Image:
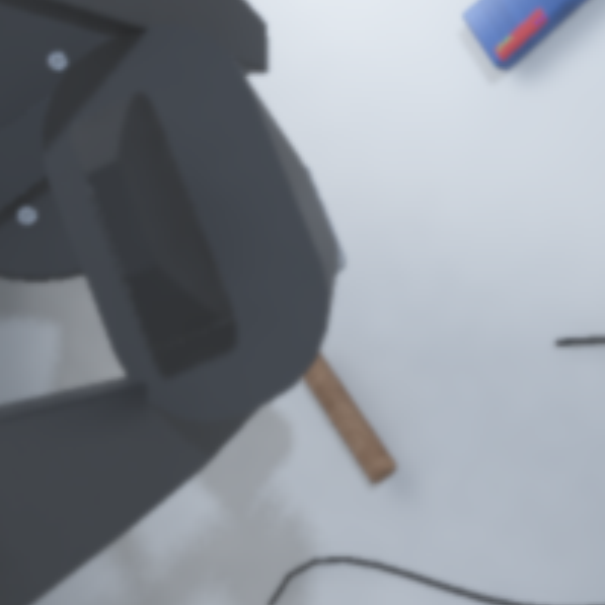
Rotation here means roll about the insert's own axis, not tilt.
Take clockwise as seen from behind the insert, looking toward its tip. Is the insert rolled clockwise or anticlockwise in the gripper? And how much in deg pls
anticlockwise, 23°

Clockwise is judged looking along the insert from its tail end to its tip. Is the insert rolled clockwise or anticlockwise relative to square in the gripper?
anticlockwise
